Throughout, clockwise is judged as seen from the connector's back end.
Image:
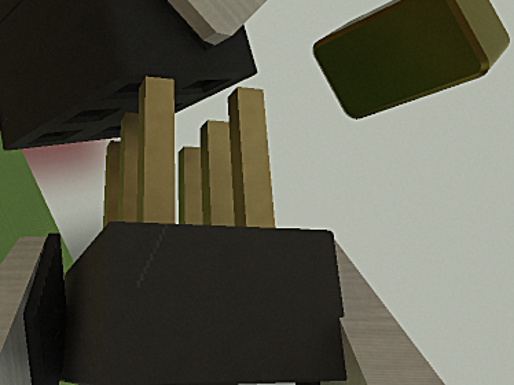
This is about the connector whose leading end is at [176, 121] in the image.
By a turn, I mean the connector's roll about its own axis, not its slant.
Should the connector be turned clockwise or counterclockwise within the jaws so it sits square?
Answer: Counterclockwise
